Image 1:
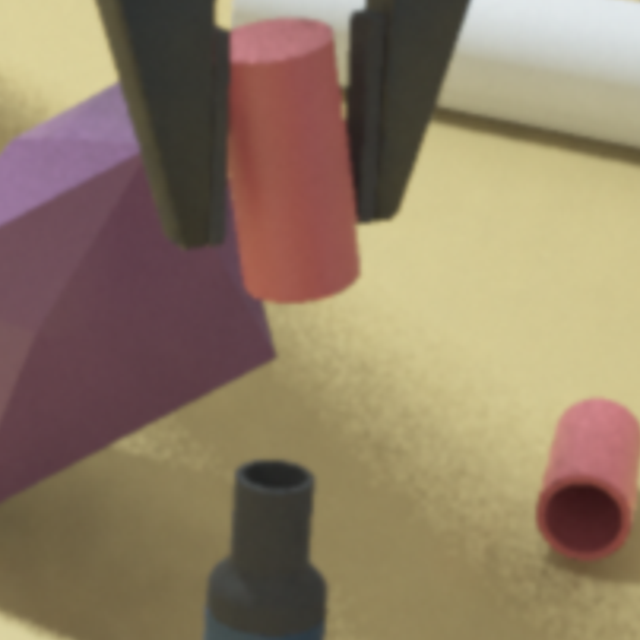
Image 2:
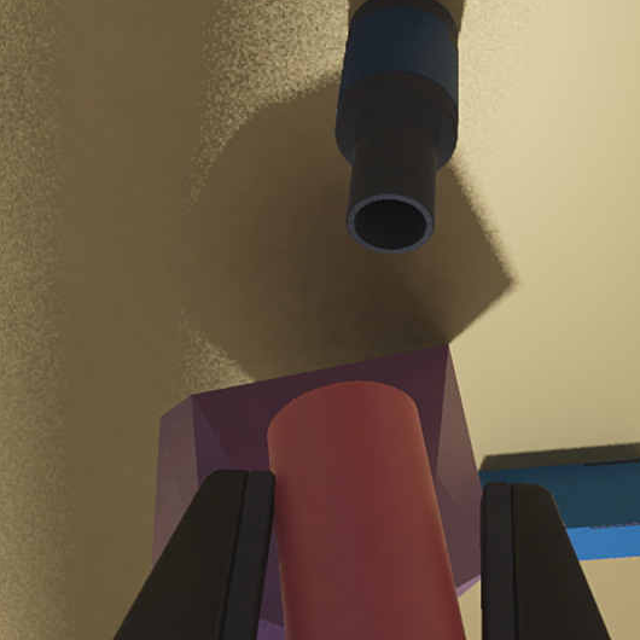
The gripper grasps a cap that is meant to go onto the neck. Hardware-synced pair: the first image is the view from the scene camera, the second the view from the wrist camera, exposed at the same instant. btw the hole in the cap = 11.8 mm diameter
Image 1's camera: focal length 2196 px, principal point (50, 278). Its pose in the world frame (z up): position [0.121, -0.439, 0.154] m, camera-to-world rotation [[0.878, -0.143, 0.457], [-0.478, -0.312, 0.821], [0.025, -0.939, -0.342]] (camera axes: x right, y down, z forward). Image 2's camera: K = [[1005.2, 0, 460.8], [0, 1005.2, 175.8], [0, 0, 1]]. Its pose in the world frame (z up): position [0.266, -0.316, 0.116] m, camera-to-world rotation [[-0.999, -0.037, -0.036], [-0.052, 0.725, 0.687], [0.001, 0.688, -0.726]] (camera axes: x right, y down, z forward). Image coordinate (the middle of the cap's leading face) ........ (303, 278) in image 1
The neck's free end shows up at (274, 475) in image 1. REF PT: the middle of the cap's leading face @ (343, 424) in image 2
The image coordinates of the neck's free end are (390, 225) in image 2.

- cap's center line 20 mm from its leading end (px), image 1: (283, 129)
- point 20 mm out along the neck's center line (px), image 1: (284, 327)
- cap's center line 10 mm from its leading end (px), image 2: (357, 519)
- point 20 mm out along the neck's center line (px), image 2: (380, 369)
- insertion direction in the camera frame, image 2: [0.00, -0.69, 0.73]
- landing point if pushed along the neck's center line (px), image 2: (361, 232)
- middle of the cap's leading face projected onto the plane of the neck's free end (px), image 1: (290, 466)

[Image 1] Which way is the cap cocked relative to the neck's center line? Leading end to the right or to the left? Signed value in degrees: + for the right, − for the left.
10

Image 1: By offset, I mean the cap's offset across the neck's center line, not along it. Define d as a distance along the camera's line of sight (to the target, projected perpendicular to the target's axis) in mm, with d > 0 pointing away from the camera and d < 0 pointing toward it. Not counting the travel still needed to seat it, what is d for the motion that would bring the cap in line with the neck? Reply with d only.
-3

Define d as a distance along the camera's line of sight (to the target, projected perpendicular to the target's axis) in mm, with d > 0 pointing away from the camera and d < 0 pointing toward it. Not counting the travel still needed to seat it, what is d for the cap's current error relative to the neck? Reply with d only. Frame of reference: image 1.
3

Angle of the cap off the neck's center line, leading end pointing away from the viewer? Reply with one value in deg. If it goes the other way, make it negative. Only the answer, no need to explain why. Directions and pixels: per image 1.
7

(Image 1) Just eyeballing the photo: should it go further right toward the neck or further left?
It should go further left.

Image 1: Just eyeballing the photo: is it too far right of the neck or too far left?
It's too far right.
